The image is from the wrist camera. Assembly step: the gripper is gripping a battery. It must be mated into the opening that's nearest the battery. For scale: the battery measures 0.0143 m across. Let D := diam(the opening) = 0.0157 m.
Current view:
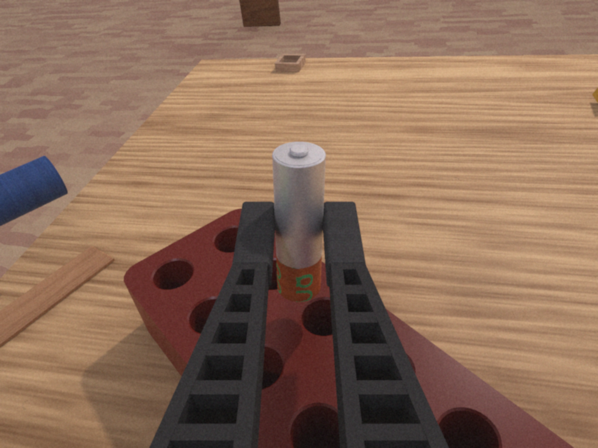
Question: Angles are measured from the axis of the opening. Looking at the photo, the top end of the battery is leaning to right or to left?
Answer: right

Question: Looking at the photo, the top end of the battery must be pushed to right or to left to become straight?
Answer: left

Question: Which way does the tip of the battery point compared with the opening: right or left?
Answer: Left

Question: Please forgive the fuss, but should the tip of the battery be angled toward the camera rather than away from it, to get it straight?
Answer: No

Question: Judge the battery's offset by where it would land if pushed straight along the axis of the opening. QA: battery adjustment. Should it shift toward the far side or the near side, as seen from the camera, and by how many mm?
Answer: Near side, 3.4 mm

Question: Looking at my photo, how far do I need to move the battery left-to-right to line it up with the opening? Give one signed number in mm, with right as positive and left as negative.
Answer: +7.3 mm
